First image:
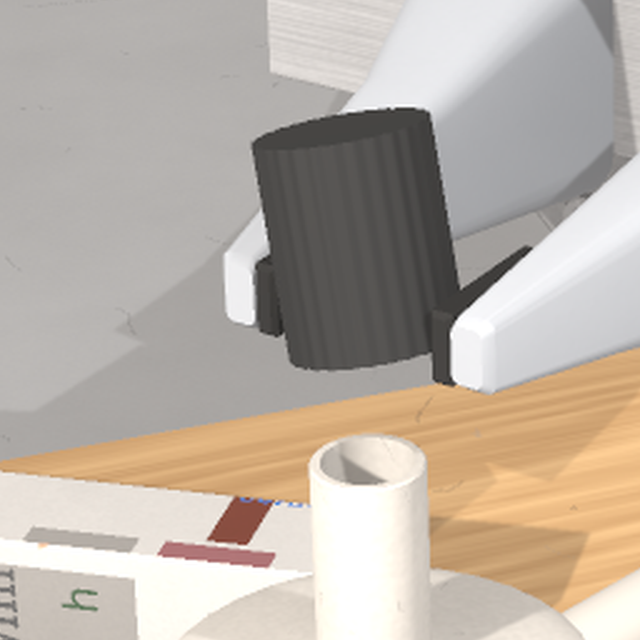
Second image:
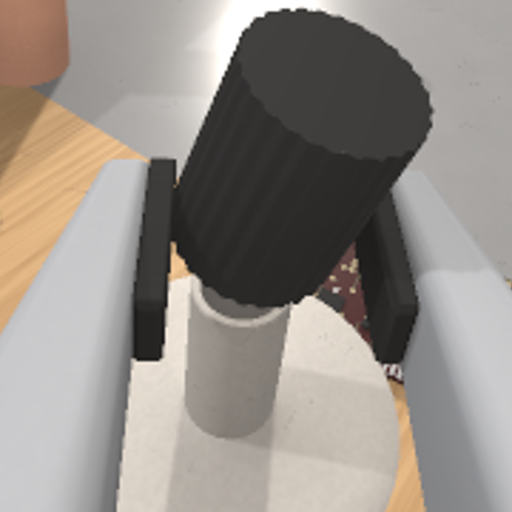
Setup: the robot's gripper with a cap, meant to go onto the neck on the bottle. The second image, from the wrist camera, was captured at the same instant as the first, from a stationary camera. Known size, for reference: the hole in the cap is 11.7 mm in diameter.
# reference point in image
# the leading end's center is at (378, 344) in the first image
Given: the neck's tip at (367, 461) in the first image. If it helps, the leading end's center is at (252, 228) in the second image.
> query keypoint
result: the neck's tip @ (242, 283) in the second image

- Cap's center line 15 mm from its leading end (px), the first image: (348, 174)
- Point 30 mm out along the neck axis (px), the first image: (356, 141)
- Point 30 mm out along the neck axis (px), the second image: (272, 24)
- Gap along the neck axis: 10.2 mm
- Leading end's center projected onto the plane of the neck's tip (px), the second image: (243, 303)
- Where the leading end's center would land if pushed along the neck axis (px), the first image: (382, 449)
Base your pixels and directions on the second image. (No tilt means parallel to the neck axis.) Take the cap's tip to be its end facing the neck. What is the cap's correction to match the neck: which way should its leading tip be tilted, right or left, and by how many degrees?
Right, 14.7 degrees
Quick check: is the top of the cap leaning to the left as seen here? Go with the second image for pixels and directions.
No.
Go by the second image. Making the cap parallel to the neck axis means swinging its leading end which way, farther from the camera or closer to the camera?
Closer
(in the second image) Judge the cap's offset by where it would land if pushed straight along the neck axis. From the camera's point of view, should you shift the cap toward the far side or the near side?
The far side
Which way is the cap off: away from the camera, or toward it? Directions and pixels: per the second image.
toward
